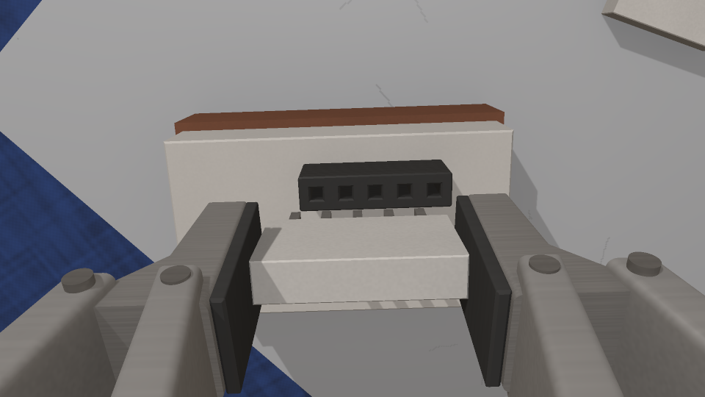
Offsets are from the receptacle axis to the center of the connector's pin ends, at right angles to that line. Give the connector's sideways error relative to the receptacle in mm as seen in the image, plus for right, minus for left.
-5.4 mm
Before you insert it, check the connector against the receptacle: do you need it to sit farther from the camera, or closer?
Closer
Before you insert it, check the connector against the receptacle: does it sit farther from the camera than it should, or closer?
Farther
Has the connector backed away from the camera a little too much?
Yes
